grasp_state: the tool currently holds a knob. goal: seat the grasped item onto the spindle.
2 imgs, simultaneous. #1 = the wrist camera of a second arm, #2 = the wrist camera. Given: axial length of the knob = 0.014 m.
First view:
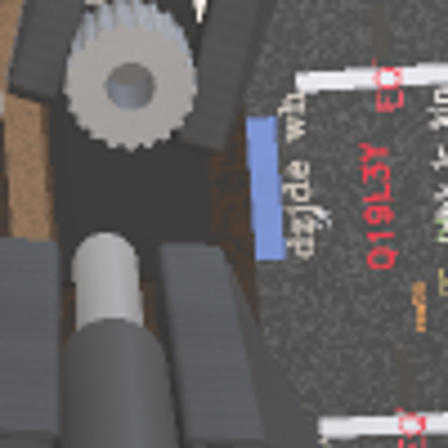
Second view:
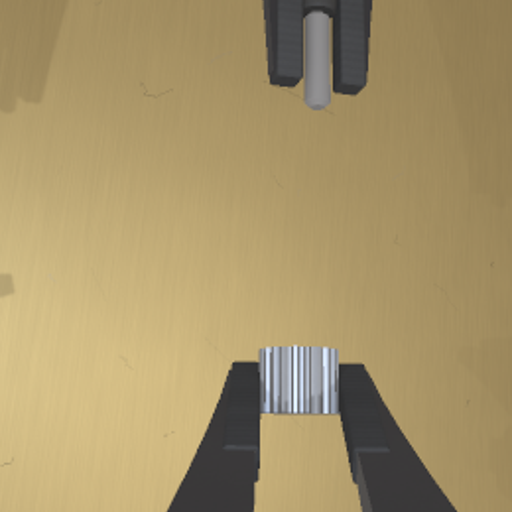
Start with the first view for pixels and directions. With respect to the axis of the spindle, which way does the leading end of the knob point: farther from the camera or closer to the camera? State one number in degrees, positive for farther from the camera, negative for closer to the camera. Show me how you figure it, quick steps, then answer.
Leading end at (130, 86)
10 mm back along its center line: (128, 66)
If it were straight, that would be at (128, 66)
The difference has a component of 0.0 px closer to the camera
At about 6.75 px/mm, that's 0.0 / 6.75 = 0.0 mm
Its back end leans asin(0.0 / 10) = 0° that way
Final answer: 0
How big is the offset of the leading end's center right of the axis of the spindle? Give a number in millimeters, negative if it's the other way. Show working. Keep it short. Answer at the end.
Leading end at (130, 86), spindle at (105, 257)
Gap along the axis ≈ 60.6 mm
Pushed straight on, it lands at (153, 254)
Its miss has a component of 48.3 px right
Scale that way ≈ 9.38 px/mm
Offset = 48.3 / 9.38 = 5.1 mm
Final answer: 5.1
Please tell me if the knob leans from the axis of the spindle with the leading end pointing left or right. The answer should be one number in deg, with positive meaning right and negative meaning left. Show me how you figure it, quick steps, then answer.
Leading end at (130, 86)
10 mm back along its center line: (128, 66)
If it were straight, that would be at (128, 66)
The difference has a component of 0.0 px right
At about 6.99 px/mm, that's 0.0 / 6.99 = 0.0 mm
Its back end leans asin(0.0 / 10) = 0° that way
Final answer: 0
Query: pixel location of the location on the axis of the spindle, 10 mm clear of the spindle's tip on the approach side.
(102, 223)
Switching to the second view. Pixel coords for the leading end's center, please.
(299, 350)
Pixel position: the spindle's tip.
(317, 107)
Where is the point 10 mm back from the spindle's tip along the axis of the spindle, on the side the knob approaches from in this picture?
(317, 144)
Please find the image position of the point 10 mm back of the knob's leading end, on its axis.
(299, 395)
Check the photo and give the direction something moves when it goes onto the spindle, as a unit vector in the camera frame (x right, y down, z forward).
[0.02, -0.96, 0.29]
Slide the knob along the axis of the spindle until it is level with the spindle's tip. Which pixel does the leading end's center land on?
(299, 104)
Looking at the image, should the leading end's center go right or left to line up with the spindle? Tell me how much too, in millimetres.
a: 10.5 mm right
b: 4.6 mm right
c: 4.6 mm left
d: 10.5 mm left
b
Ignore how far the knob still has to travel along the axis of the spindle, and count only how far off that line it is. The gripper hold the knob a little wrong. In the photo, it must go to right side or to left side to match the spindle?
Right side
